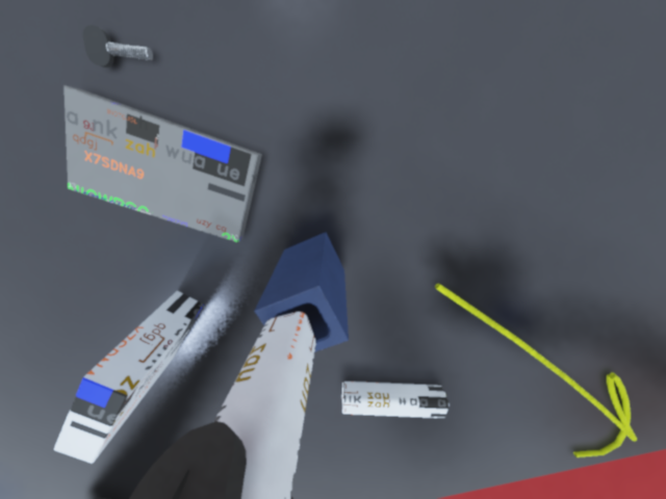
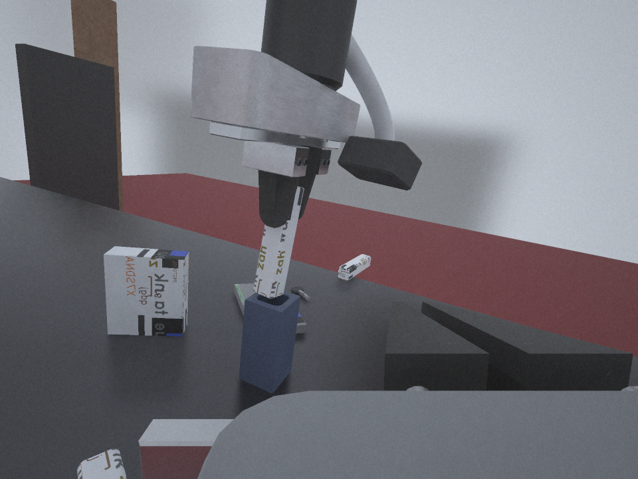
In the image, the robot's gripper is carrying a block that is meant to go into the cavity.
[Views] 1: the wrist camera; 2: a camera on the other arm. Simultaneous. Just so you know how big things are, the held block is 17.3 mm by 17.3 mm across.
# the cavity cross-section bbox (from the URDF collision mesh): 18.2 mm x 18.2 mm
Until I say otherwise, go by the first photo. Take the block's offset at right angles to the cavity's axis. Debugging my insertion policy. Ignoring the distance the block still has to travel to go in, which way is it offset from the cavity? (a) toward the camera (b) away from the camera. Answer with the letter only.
b

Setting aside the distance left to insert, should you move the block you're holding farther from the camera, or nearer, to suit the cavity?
Nearer

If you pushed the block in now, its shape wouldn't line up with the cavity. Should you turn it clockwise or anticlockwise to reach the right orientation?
Turn it anticlockwise.

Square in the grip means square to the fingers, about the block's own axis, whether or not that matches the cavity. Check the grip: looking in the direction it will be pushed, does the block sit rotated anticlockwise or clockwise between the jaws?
It sits rotated clockwise between the jaws.

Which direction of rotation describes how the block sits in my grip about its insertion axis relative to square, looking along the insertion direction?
Clockwise

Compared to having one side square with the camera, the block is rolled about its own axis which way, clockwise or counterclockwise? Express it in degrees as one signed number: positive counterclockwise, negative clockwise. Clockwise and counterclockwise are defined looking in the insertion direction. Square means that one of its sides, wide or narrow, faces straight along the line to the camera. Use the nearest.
35

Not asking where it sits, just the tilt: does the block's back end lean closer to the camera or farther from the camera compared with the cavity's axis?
closer

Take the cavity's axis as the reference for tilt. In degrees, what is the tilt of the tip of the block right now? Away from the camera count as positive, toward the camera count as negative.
+7°

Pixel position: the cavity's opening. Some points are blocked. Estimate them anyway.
(302,326)

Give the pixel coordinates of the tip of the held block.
(291,333)

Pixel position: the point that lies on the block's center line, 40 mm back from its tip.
(261,424)

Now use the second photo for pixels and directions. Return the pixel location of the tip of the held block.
(268,292)

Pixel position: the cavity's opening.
(273,297)

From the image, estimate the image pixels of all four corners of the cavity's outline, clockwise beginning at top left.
(255,298), (269,289), (291,296), (278,306)

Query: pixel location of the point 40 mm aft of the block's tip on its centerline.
(278,238)

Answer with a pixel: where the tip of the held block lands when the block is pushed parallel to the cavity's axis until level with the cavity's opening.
(268,295)

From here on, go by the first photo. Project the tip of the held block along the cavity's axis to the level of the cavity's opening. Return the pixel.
(291,330)

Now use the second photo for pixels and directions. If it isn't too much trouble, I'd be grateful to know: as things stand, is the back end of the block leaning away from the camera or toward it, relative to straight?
Away

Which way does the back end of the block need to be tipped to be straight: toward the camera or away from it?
The back end needs to be tipped toward the camera.

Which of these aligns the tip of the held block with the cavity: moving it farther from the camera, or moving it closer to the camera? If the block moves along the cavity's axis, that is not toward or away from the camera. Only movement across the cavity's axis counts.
closer

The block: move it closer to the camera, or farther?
Closer
